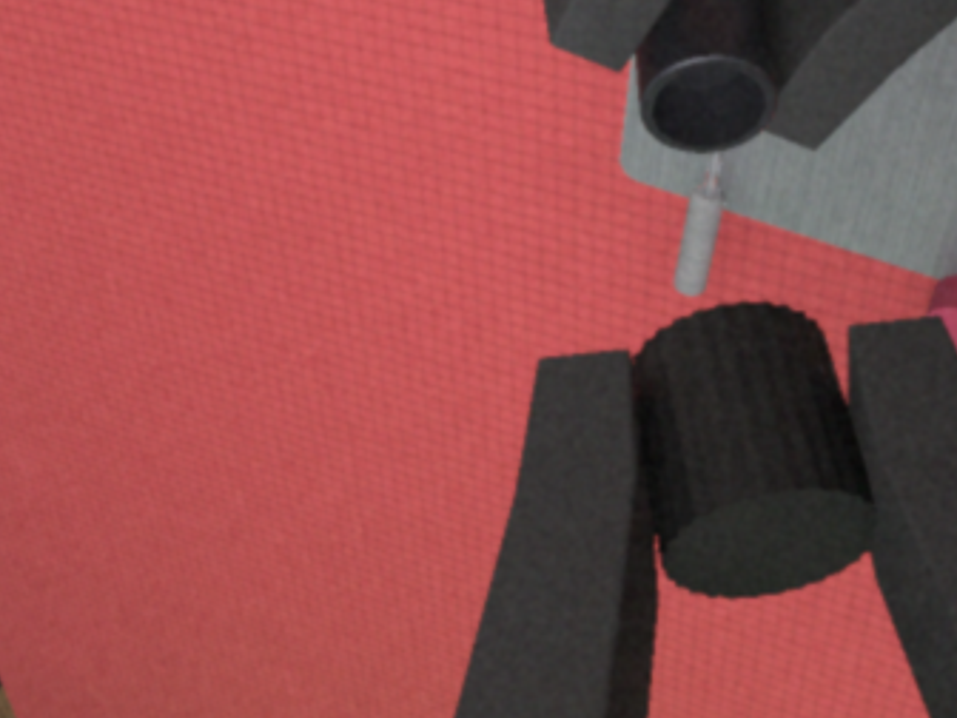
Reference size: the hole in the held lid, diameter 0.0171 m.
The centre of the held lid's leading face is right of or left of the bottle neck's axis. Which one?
Left
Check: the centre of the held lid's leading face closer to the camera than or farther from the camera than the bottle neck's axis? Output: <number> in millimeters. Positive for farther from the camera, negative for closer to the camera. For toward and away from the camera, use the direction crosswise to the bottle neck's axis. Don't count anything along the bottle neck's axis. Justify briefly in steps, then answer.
Leading end at [727, 362], bottle neck at [708, 108]
Gap along the axis ≈ 25.0 mm
Pushed straight on, it lands at [705, 190]
Its miss has a component of 81.1 px farther from the camera
Scale that way ≈ 5.6 px/mm
Offset = 81.1 / 5.6 = 14.5 mm
Final answer: 14.5
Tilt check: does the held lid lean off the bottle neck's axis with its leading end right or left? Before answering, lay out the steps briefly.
Leading end at [727, 362]
20 mm back along its center line: [768, 530]
If it were straight, that would be at [750, 533]
The difference has a component of 18.3 px right
At about 10.09 px/mm, that's 18.3 / 10.09 = 1.8 mm
Its back end leans asin(1.8 / 20) = 5° that way, so its leading end points left
Final answer: Left
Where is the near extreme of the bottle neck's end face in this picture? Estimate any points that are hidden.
[702, 58]
